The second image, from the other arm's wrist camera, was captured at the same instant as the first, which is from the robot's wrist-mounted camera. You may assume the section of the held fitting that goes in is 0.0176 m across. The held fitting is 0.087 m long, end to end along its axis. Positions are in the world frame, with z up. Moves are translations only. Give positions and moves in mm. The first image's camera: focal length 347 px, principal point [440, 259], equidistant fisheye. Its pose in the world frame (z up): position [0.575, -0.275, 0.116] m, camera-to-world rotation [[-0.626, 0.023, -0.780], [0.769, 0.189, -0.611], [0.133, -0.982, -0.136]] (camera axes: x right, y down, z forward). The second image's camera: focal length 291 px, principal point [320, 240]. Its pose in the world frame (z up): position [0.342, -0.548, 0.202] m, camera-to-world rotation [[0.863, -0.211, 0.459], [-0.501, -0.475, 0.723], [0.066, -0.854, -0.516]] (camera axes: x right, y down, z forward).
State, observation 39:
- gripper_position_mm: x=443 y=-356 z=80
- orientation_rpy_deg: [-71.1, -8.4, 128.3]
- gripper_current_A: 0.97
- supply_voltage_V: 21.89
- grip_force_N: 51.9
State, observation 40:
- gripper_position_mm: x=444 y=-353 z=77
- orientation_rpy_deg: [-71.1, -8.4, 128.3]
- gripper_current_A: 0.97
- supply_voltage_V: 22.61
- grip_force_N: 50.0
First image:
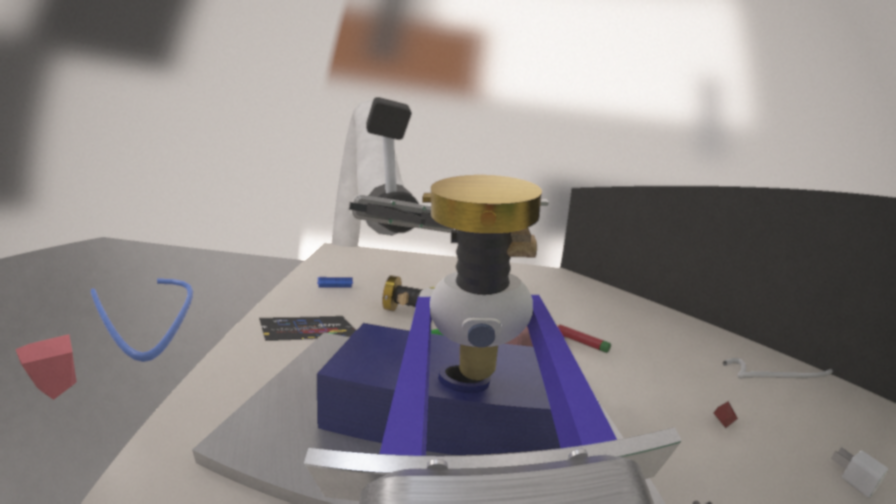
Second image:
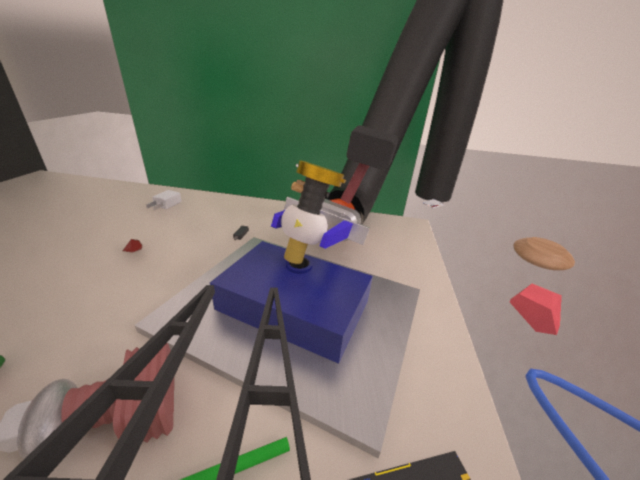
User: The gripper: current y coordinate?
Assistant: -353
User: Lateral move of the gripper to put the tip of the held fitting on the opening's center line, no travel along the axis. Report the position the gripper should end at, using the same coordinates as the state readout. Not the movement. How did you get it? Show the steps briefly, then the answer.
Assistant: Now at x=444 y=-353 z=77
Move by x=5 y=-3 z=0
x: 444 + 5 = 449
y: -353 - 3 = -356
z: 77 + 0 = 77
Final answer: x=449 y=-356 z=77
